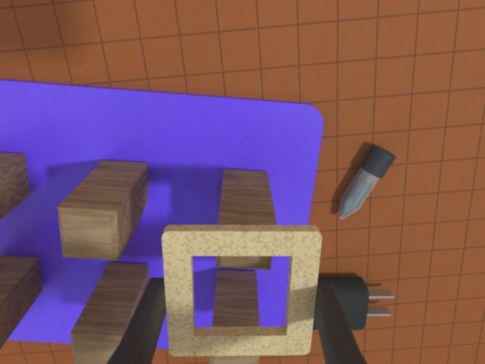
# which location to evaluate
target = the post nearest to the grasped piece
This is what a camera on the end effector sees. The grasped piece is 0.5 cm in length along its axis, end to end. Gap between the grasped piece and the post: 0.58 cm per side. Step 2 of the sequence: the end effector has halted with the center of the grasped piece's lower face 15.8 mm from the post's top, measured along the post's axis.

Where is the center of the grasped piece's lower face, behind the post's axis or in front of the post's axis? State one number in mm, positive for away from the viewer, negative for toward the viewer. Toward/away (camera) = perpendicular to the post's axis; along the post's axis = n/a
+7.7

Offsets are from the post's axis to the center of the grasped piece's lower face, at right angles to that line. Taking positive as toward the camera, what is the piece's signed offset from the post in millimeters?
-7.7 mm
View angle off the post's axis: 32 degrees

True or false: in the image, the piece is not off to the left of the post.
False

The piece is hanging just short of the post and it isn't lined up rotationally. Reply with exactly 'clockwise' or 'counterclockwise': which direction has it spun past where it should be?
counterclockwise

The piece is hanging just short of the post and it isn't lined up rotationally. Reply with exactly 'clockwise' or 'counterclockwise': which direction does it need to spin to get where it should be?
clockwise

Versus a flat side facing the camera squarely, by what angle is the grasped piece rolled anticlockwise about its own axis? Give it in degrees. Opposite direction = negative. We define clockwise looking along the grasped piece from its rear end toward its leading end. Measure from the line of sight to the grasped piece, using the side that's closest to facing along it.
-3
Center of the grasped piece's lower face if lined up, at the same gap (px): (245, 271)

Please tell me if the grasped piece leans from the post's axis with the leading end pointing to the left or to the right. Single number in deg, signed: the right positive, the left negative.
-1
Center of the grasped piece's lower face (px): (240, 289)
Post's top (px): (245, 247)
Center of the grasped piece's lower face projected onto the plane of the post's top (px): (240, 264)
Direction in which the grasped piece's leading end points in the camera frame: [-0.03, -0.36, 0.93]
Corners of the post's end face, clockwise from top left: (223, 225), (271, 228), (266, 268), (220, 265)
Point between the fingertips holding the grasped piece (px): (240, 295)
